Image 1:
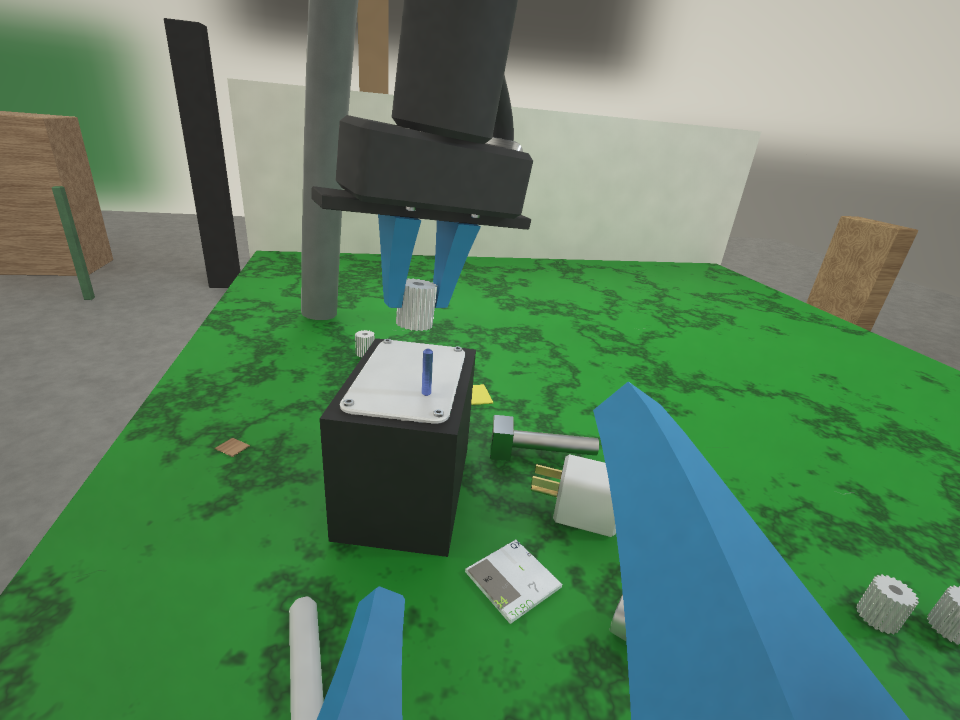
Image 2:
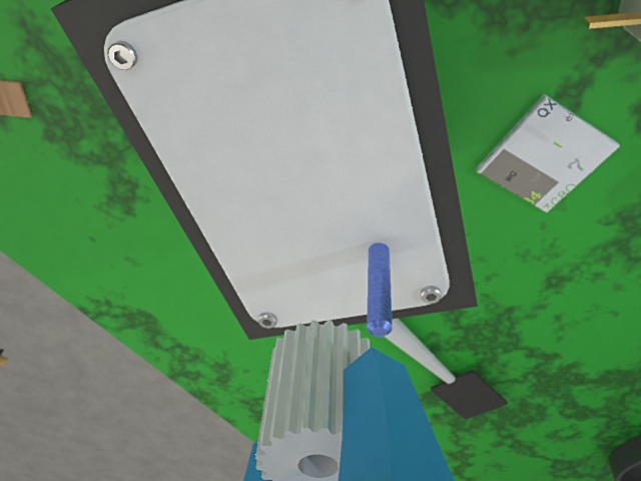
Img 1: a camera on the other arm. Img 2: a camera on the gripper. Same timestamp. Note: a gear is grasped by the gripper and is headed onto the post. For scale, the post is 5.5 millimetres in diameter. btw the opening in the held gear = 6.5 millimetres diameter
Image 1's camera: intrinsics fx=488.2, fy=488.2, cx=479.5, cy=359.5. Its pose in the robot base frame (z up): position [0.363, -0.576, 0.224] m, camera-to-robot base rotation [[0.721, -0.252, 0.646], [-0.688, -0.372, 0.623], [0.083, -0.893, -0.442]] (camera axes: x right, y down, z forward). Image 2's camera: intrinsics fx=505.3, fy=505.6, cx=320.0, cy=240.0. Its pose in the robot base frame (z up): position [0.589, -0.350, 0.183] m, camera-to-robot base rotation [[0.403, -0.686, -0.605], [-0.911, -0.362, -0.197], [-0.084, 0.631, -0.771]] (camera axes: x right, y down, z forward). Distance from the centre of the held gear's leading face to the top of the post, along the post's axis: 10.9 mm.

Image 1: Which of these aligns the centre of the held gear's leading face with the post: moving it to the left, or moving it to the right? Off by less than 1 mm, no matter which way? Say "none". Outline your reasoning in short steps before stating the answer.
Leading end at (414, 324), post at (428, 349)
Gap along the axis ≈ 10.9 mm
Pushed straight on, it lands at (413, 342)
Its miss has a component of 14.7 px to the left
Scale that way ≈ 1.83 px/mm
Offset = 14.7 / 1.83 = 8.0 mm
Final answer: Right
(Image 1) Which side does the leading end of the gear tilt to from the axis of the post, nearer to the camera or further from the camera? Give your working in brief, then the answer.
If it were straight, the gear would be seen about 67° from end-on
It's seen about 71° from end-on
Its rear end leans 71 - 67 = 4° further from the camera, so its leading end points nearer to the camera
Final answer: Nearer
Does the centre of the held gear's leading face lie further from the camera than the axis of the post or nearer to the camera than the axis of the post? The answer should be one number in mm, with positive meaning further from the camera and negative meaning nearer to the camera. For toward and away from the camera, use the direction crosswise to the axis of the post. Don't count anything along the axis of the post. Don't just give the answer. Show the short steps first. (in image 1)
Image 1: leading end at (414, 324), post at (428, 349)
Image 2: leading end at (323, 357), post at (379, 332)
Let g be the gap along the axis, d the offset away from image 1's camera, and s the offset to the right in image 1
s ≈ -8.0 mm
In image 1 it looks 13.6 mm out along the axis: 0.9 g + 0.43 d + 0.01 s = 13.6
In image 2 it looks 5.0 mm out along the axis: 0.76 g - 0.6 d - 0.26 s = 5.0
Solving: g = 10.9 mm, d = 9.0 mm
Final answer: 9.0
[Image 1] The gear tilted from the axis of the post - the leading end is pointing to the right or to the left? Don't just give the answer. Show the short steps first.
Leading end at (414, 324)
20 mm back along its center line: (417, 288)
If it were straight, that would be at (415, 289)
The difference has a component of 2.9 px to the right
At about 1.91 px/mm, that's 2.9 / 1.91 = 1.5 mm
Its rear end leans asin(1.5 / 20) = 4° that way, so its leading end points to the left
Final answer: Left
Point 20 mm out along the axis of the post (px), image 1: (429, 315)
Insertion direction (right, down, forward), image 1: [-0.08, 0.89, 0.44]
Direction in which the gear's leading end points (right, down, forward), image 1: [-0.15, 0.91, 0.38]
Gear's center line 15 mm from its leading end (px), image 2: (320, 423)
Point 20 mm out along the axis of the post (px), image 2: (380, 415)
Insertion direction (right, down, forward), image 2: [0.08, -0.63, 0.77]
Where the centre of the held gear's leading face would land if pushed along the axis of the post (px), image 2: (327, 315)
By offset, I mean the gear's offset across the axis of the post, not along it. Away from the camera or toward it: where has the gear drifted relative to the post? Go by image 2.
Toward it
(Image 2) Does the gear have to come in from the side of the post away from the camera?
No
